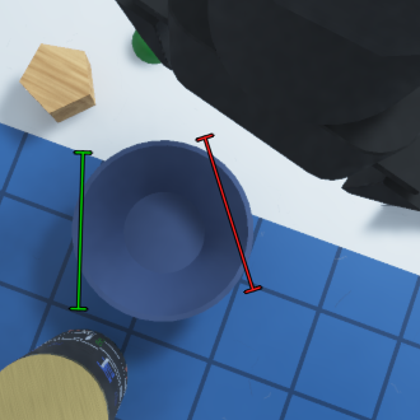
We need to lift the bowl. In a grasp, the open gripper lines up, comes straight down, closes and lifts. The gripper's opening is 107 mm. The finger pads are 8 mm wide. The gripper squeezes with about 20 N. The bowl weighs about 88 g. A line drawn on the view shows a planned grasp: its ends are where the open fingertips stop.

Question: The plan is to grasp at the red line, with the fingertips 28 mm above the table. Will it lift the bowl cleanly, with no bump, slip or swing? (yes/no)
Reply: no
